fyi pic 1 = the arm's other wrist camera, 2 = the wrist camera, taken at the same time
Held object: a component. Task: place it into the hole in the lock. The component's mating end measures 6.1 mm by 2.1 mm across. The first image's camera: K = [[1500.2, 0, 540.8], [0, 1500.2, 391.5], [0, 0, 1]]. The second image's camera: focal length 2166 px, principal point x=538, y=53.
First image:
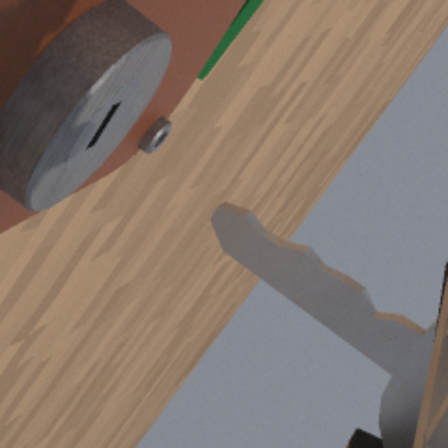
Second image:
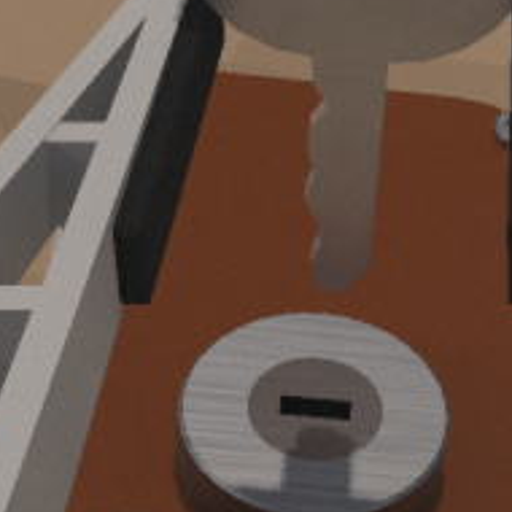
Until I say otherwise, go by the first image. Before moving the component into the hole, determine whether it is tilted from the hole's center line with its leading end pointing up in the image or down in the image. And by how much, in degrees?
Down, 1°
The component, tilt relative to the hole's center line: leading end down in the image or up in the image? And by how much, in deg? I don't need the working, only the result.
Down, 1°
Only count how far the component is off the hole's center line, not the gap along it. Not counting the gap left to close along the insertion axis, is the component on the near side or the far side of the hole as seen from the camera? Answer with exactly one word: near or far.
far
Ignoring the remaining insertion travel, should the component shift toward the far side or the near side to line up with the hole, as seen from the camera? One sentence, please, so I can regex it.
It should shift toward the near side.
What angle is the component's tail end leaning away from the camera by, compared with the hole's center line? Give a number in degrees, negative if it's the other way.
-1
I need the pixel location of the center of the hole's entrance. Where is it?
x=102, y=125
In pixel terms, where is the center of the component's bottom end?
x=217, y=210
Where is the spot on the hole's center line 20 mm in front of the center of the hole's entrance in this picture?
x=252, y=241
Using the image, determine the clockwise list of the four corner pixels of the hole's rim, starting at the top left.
x=112, y=104, x=121, y=100, x=93, y=145, x=84, y=150
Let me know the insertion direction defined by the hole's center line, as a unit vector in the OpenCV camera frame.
[-0.78, -0.61, -0.10]
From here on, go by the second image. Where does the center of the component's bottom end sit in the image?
x=330, y=282
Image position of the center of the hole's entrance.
x=315, y=408
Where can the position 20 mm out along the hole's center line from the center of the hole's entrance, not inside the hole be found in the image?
x=335, y=246
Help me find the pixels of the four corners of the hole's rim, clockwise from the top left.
x=281, y=395, x=351, y=401, x=350, y=421, x=278, y=414
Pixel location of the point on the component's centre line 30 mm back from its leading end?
x=353, y=6
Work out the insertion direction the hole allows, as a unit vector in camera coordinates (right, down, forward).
[-0.15, 0.77, 0.62]
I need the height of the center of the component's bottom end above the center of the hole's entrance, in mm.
15.0 mm
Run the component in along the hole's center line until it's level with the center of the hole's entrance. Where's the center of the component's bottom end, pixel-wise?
x=316, y=401
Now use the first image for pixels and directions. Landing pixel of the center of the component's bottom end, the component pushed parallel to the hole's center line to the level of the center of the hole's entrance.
x=106, y=124
